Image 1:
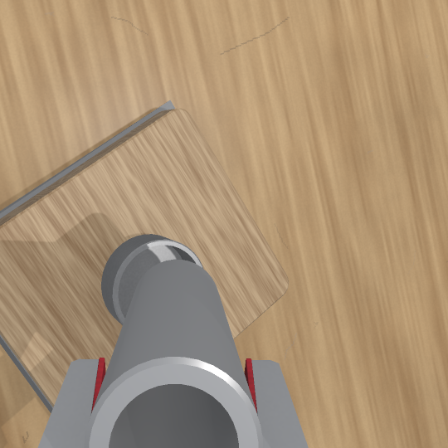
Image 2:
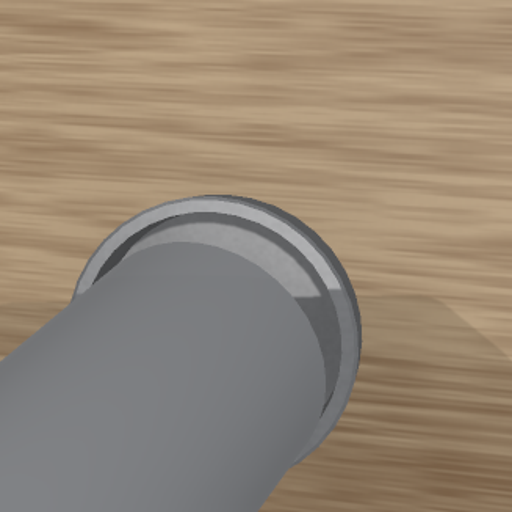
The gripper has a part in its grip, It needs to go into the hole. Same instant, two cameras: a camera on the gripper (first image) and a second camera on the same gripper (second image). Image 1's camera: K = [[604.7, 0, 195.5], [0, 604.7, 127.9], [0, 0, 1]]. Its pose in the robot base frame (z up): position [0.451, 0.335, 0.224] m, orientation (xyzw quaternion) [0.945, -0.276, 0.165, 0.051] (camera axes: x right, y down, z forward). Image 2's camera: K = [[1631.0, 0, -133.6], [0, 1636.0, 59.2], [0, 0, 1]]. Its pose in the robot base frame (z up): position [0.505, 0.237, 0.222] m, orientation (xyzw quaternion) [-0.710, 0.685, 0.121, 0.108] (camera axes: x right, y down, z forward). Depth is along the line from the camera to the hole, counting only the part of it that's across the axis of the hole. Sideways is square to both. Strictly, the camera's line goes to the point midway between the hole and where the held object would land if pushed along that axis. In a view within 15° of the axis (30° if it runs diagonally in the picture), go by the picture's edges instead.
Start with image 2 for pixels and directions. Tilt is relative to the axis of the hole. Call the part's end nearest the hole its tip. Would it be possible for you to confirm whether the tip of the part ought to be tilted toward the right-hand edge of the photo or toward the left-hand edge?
It ought to be tilted toward the left-hand edge.
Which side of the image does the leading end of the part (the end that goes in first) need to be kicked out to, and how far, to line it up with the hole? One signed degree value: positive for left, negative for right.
14°
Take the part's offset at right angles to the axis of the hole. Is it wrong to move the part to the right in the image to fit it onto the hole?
Yes
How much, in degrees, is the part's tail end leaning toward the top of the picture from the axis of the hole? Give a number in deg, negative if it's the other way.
-16
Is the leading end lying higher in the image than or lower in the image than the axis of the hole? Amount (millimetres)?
0.8 mm lower
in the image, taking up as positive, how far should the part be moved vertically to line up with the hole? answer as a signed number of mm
+0.8 mm
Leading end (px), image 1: (176, 303)
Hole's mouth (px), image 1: (161, 289)
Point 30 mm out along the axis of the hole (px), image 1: (197, 312)
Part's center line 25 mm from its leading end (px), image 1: (176, 324)
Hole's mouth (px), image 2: (208, 341)
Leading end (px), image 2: (200, 362)
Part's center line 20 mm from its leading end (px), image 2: (126, 441)
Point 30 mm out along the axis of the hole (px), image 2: (171, 372)
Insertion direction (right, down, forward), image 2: [0.32, 0.06, 0.95]
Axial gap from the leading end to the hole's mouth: 13.9 mm
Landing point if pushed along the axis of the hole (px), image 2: (215, 348)
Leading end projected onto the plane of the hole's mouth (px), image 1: (160, 293)
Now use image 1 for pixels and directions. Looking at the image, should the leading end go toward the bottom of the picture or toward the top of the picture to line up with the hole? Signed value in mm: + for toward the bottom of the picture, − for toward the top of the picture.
-1.0
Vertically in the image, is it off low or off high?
Low
